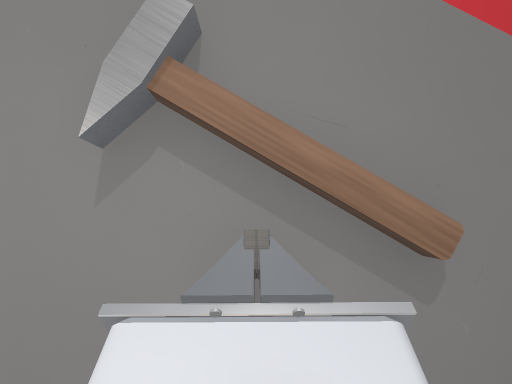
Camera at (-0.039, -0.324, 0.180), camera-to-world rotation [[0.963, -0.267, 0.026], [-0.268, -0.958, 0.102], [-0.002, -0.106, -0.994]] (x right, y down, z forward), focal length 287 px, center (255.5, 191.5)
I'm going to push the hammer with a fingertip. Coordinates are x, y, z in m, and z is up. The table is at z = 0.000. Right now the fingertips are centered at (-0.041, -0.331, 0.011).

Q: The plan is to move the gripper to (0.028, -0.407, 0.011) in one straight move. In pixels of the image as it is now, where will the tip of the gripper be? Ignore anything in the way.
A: (411, 332)

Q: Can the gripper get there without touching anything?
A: Yes.

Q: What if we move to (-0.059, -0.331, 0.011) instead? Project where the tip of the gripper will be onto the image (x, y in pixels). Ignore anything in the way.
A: (227, 242)

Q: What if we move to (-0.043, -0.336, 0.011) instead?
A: (256, 243)

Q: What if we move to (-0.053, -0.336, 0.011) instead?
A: (239, 249)

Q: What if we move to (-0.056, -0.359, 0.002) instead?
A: (245, 285)

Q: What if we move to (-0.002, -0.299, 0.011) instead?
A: (305, 165)

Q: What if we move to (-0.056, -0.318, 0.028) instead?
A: (223, 218)

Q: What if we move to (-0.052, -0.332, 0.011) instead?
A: (239, 240)
